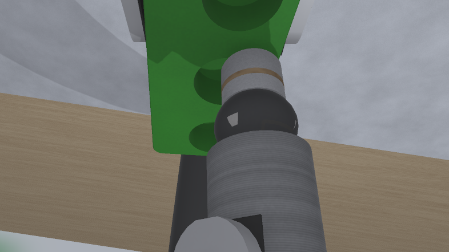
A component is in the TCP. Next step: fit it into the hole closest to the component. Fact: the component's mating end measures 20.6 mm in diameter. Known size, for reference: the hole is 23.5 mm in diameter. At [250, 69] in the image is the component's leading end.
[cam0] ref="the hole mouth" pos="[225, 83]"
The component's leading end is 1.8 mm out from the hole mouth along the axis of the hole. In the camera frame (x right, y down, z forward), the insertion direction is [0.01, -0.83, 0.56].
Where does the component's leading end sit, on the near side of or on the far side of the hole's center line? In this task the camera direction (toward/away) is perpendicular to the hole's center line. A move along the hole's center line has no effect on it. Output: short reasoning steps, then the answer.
Leading end at [250, 69], hole at [225, 83]
Gap along the axis ≈ 1.8 mm
Pushed straight in, it lands at [250, 66]
Its miss has a component of 14.4 px to the near side
Scale that way ≈ 2.09 px/mm
Offset = 14.4 / 2.09 = 6.9 mm
=> Near side
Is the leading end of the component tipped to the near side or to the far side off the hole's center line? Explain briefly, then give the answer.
If it were straight, the component would be seen about 42° from end-on
It's seen about 47° from end-on
Its back end leans 47 - 42 = 5° to the far side, so its leading end points to the near side
=> Near side
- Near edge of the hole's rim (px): [222, 58]
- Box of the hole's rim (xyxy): [193, 58, 256, 104]
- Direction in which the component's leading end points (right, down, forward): [0.01, -0.87, 0.48]
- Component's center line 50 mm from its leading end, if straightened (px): [264, 200]
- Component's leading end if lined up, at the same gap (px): [225, 86]
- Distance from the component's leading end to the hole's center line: 11.6 mm
